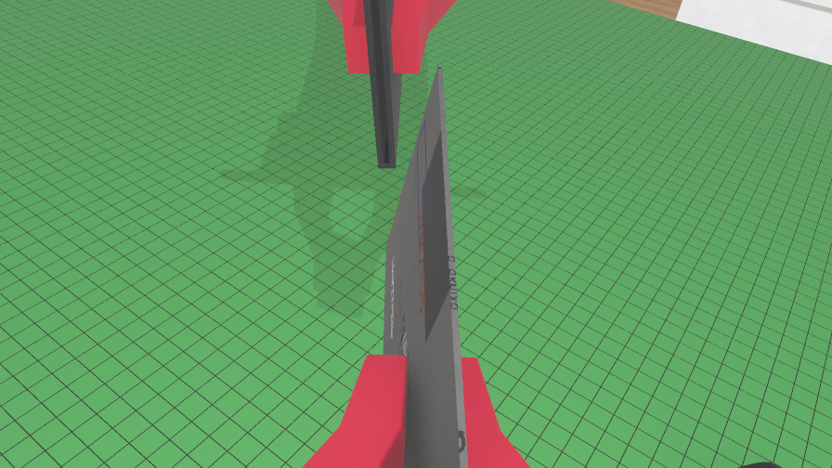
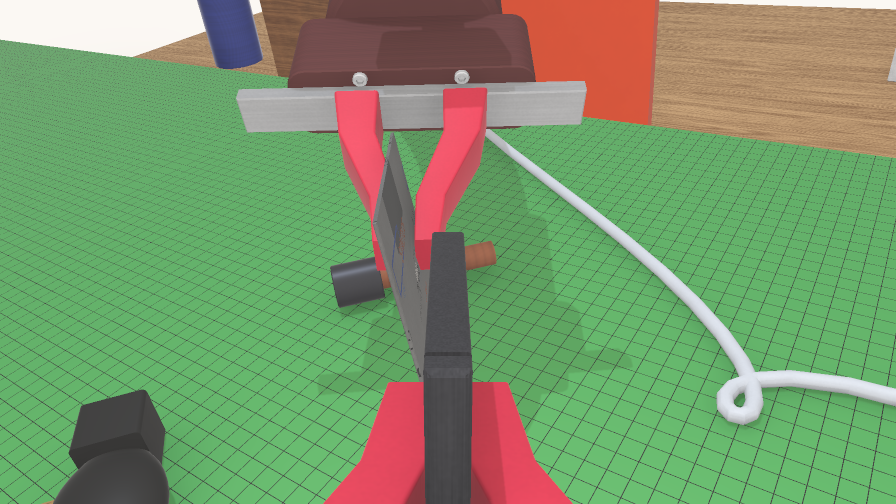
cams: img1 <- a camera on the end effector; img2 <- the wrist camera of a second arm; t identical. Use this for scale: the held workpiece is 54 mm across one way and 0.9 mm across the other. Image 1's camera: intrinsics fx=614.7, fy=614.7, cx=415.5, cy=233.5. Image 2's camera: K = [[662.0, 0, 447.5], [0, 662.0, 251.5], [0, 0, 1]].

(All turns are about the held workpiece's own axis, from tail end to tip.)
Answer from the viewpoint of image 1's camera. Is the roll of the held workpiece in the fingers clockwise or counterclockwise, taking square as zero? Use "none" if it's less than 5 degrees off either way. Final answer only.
clockwise

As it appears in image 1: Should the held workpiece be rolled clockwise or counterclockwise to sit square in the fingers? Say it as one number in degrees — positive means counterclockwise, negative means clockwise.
12

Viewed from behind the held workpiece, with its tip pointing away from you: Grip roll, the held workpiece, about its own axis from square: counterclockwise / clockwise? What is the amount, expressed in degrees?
clockwise, 12 degrees

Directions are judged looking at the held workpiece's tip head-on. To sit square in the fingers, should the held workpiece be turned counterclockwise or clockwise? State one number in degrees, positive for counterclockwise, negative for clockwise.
-12
